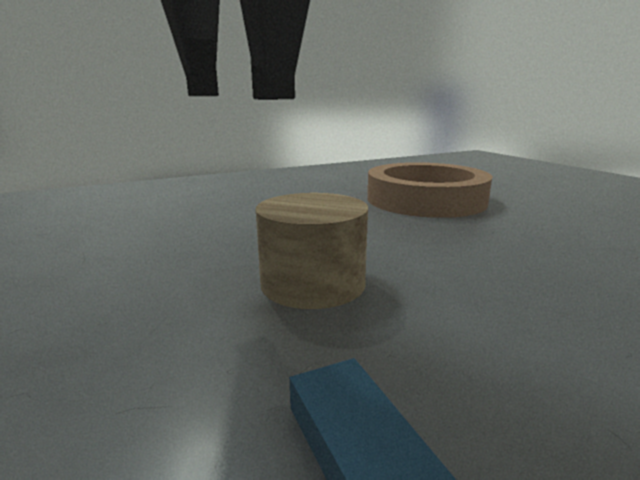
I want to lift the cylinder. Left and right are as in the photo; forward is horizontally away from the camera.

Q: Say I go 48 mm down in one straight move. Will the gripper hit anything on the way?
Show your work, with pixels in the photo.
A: Path of the gripper's tip: (233, 97) to (242, 214)
Height above the table: 90 mm to 42 mm
Nothing is in the way.
Answer: No.
